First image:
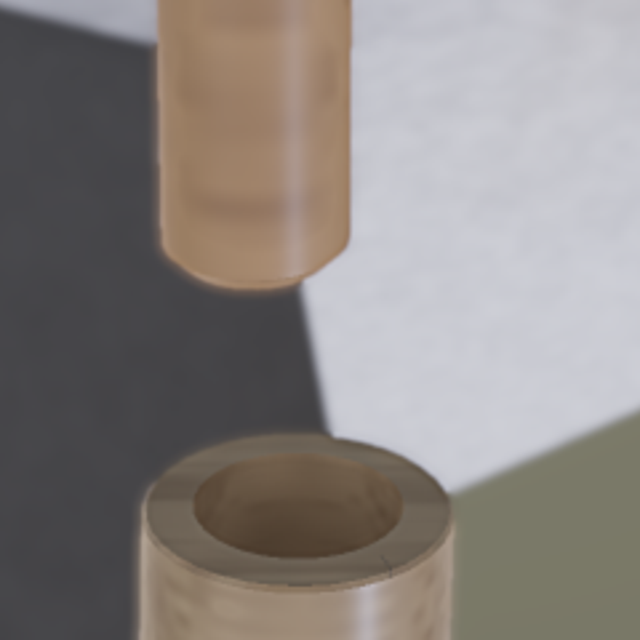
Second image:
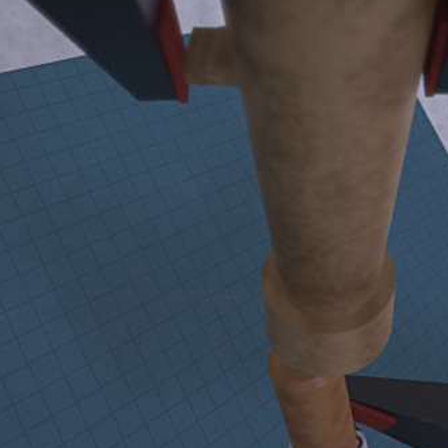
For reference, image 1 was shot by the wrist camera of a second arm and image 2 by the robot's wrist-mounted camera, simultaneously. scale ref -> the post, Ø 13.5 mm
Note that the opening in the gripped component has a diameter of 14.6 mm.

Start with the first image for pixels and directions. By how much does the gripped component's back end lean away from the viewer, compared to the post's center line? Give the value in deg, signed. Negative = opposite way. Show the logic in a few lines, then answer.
Leading end at (298, 502)
10 mm back along its center line: (295, 639)
If it were straight, that would be at (298, 628)
The difference has a component of 11.2 px toward the viewer
At about 9.78 px/mm, that's 11.2 / 9.78 = 1.1 mm
Its back end leans asin(1.1 / 10) = 6° that way, so its leading end points away from the viewer
So: -6
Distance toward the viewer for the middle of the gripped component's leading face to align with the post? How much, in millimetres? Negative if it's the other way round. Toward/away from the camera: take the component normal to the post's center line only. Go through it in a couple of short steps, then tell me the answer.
The first image: leading end at (298, 502), post at (256, 254)
The second image: leading end at (328, 319), post at (302, 354)
Let g be the gap along the axis, d the offset away from the first image's camera, and s the offset to the right in the first image
s ≈ 2.9 mm
In the first image it looks 16.8 mm out along the axis: 0.9 g - 0.44 d + 0.01 s = 16.8
In the second image it looks 5.7 mm across the axis (right is positive): -0.96 d - 0.28 s = 5.7
Solving: g = 15.3 mm, d = -6.8 mm
So: -6.8
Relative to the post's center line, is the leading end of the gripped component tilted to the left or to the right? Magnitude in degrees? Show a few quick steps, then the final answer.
Leading end at (298, 502)
10 mm back along its center line: (295, 639)
If it were straight, that would be at (298, 628)
The difference has a component of 3.7 px to the left
At about 14.25 px/mm, that's 3.7 / 14.25 = 0.3 mm
Its back end leans asin(0.3 / 10) = 2° that way, so its leading end points to the right
So: Right, 2 degrees
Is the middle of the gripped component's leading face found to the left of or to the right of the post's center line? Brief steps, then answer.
Leading end at (298, 502), post at (256, 254)
Gap along the axis ≈ 15.3 mm
Pushed straight on, it lands at (298, 299)
Its miss has a component of 41.2 px to the right
Scale that way ≈ 14.44 px/mm
Offset = 41.2 / 14.44 = 2.9 mm
So: Right
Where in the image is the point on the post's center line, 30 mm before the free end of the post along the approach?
(259, 622)
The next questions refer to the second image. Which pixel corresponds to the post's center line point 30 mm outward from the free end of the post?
(277, 255)
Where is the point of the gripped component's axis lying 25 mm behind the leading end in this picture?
(328, 222)
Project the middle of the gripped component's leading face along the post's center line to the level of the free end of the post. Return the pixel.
(338, 367)
